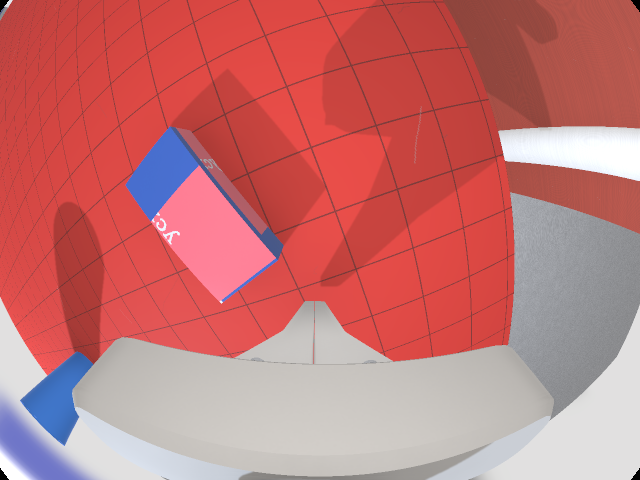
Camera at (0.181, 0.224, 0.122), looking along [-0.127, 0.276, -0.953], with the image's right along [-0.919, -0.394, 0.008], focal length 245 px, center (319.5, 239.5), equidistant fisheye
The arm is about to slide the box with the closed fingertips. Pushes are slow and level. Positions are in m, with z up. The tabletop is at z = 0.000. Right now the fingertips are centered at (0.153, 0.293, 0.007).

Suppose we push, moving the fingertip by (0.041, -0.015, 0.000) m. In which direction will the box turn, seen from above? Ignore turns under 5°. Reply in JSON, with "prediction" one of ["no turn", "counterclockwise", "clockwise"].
{"prediction": "no turn"}

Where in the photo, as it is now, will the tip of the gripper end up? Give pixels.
(252, 254)

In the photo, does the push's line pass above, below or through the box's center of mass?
Through it
